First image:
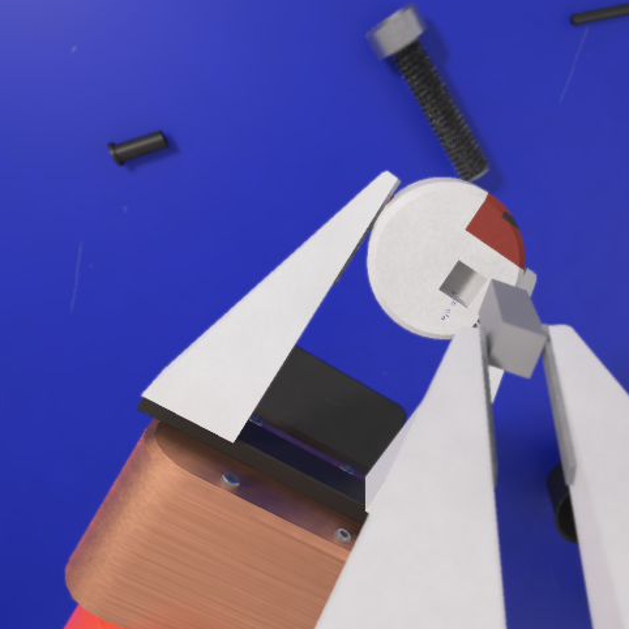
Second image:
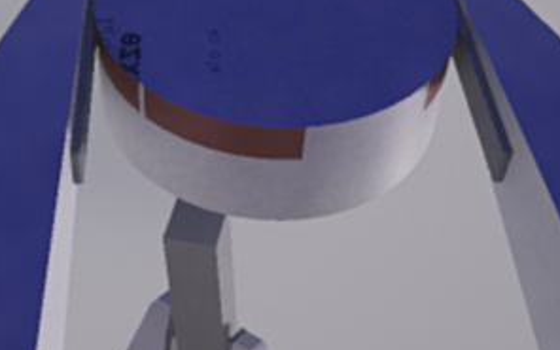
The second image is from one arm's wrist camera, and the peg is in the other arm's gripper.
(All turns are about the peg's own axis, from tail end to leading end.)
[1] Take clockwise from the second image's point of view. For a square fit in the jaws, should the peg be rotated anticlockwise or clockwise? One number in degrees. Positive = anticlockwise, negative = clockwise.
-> -21
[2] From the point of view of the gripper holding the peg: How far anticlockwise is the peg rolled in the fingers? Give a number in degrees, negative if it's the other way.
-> -21
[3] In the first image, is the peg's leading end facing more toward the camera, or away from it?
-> Away
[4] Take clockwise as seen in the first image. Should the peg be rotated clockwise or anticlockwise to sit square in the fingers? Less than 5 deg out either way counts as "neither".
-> Anticlockwise
